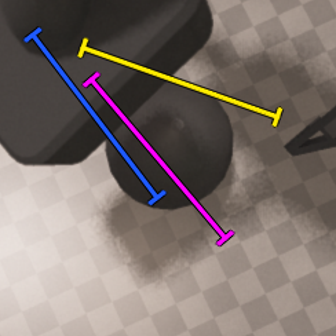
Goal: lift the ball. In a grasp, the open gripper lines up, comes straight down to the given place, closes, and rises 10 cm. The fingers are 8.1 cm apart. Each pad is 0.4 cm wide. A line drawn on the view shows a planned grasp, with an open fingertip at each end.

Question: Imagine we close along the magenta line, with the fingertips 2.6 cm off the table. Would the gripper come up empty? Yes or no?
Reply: No
